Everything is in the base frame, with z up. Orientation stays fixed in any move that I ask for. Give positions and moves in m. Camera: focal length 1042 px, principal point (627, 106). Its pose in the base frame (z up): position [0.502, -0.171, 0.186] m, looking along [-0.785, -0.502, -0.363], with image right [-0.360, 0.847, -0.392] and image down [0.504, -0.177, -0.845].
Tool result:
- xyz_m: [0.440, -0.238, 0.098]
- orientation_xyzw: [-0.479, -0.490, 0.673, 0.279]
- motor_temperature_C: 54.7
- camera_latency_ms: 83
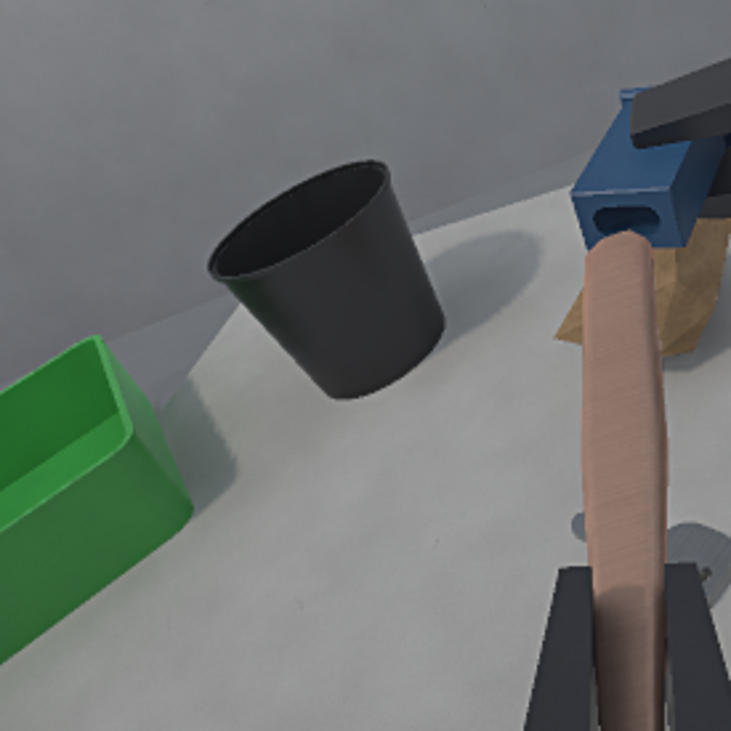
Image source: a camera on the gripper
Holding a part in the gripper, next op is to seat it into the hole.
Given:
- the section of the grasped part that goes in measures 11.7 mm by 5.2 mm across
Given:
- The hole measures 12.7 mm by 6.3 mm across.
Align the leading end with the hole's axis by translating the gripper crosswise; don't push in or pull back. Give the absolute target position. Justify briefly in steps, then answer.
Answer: Now at [0.440, -0.238, 0.098]
Move by [0.000, -0.002, -0.001]
x: 0.440 + 0.000 = 0.440
y: -0.238 - 0.002 = -0.240
z: 0.098 - 0.001 = 0.097
Answer: [0.440, -0.240, 0.097]
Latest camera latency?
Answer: 83 ms
